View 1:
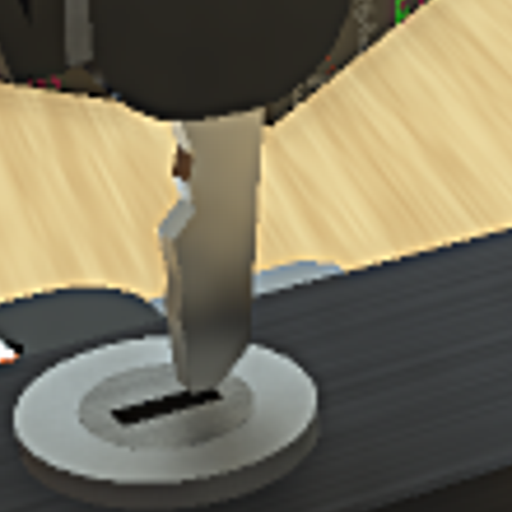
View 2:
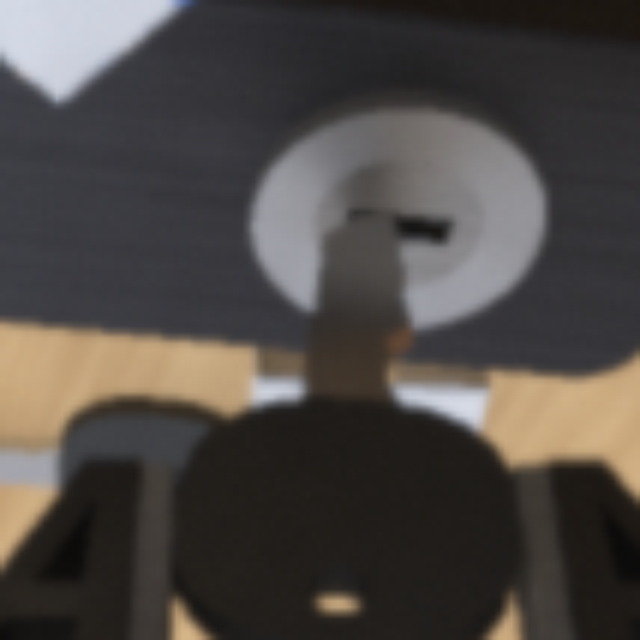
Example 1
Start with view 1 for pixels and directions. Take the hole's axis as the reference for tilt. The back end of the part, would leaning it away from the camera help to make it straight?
Yes

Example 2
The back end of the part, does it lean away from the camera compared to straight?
No

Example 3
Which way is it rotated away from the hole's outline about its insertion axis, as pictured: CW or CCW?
CCW

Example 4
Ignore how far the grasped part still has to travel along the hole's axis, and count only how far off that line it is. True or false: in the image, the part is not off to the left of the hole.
True

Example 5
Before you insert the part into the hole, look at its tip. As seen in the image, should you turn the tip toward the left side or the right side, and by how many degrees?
The right side, 8 degrees

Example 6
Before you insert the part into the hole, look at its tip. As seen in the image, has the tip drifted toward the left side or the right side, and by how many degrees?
The left side, 8 degrees

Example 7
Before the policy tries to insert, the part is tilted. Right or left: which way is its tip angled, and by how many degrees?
Left, 8 degrees
